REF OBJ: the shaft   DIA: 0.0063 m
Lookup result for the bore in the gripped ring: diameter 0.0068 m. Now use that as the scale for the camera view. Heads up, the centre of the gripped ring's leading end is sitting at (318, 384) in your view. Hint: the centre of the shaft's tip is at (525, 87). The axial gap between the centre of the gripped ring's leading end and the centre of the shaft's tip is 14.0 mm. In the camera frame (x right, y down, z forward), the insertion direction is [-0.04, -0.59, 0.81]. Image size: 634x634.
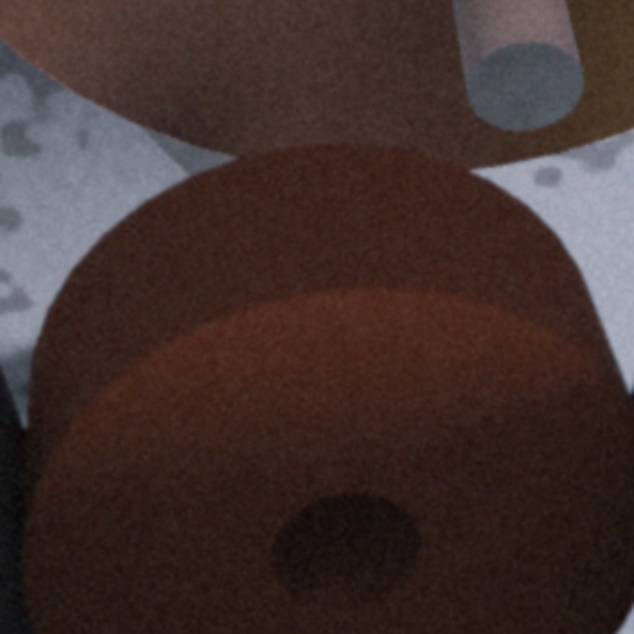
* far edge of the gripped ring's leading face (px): (356, 592)
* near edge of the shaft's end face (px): (522, 42)
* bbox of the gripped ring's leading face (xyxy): [28, 140, 597, 598]
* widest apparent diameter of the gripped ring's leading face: 573 px
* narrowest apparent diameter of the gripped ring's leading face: 451 px
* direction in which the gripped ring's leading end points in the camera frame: [-0.11, -0.43, 0.89]
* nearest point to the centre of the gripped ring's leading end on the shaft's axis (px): (564, 277)
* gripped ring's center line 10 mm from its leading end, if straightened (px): (327, 556)
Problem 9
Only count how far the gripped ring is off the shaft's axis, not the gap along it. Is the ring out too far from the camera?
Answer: Yes
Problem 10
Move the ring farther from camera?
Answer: No
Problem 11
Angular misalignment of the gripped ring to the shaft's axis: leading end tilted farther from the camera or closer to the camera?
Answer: farther
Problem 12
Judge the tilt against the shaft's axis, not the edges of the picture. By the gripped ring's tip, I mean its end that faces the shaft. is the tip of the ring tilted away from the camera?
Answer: yes
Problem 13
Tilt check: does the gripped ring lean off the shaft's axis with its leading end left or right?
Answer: left
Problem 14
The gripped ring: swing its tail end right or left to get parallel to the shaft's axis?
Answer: left
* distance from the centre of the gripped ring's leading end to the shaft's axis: 13.8 mm
